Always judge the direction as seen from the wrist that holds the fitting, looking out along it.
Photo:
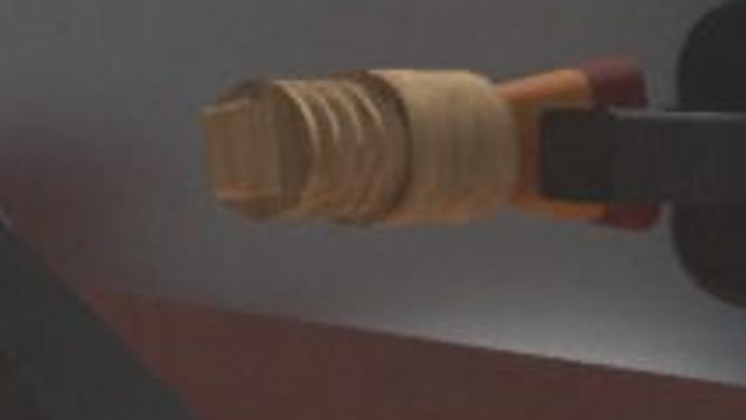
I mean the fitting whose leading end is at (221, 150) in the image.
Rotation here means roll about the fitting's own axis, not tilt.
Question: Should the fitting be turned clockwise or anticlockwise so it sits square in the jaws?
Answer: anticlockwise
